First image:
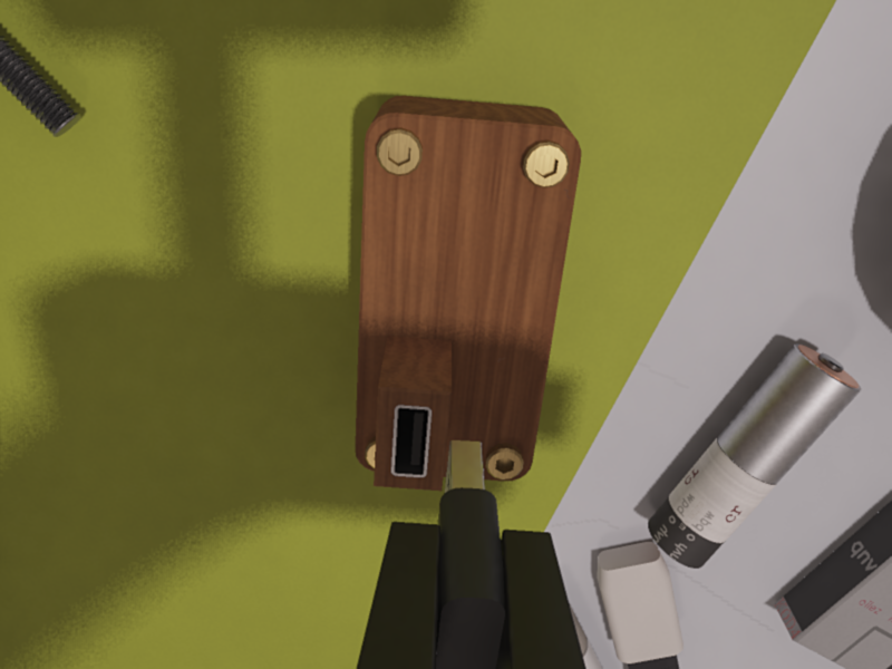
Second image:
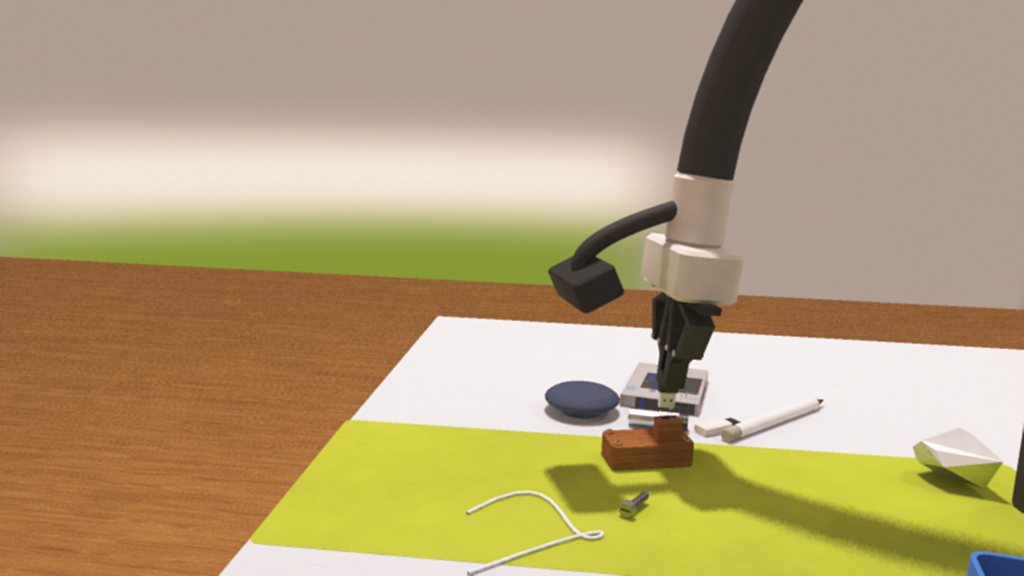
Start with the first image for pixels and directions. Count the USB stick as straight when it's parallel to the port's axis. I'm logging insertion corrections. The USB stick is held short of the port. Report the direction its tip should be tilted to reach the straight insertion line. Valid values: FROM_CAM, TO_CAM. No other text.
FROM_CAM
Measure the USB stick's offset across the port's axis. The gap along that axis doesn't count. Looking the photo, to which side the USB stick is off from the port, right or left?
Right
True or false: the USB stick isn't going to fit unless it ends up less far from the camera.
True
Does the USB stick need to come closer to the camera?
Yes.
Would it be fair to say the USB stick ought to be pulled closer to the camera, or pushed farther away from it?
pulled
